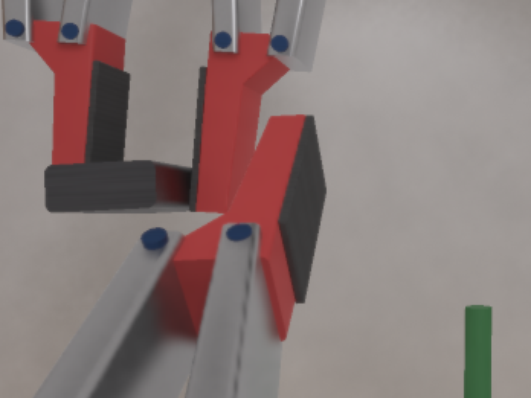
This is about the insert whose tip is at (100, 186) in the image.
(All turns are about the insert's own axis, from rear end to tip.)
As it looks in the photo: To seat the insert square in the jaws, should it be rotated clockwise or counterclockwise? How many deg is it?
Clockwise, 6 degrees

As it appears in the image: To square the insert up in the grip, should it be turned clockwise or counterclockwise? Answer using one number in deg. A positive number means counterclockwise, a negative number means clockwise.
-6
